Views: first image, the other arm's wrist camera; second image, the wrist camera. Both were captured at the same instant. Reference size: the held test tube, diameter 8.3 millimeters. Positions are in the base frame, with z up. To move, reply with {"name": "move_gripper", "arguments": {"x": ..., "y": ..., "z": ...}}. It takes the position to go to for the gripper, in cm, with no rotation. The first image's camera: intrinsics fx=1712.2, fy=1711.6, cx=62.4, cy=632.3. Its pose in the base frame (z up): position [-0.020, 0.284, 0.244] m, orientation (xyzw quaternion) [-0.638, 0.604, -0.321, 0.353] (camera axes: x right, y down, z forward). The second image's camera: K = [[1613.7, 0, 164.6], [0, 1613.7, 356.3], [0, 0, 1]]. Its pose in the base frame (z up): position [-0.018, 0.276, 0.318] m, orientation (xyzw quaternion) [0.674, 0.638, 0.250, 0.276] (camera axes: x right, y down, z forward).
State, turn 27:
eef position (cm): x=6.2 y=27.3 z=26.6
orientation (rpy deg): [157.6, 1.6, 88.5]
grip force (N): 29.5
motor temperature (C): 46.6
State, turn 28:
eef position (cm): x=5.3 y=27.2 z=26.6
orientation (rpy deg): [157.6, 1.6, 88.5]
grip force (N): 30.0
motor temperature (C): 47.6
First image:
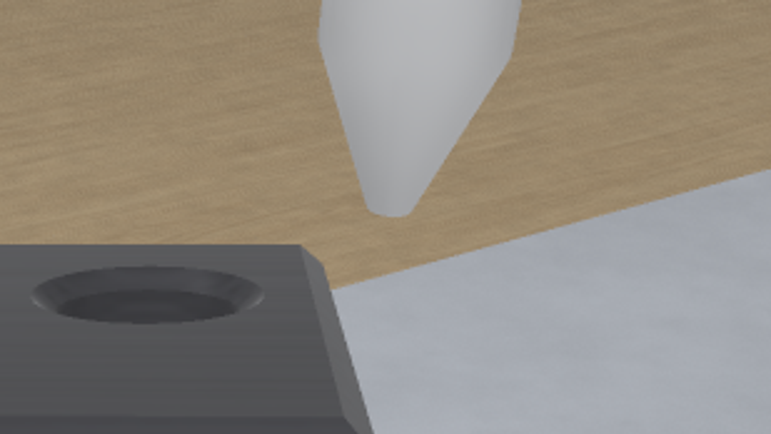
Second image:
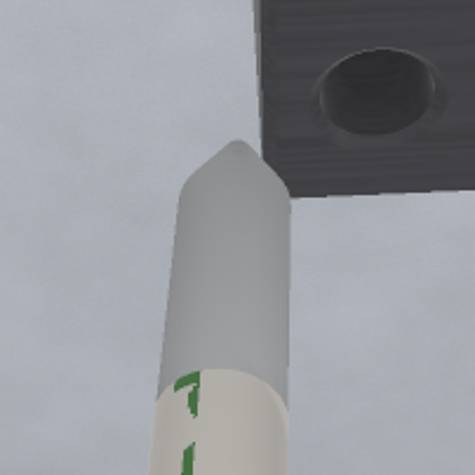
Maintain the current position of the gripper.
{"name": "move_gripper", "arguments": {"x": 5.3, "y": 27.2, "z": 26.6}}
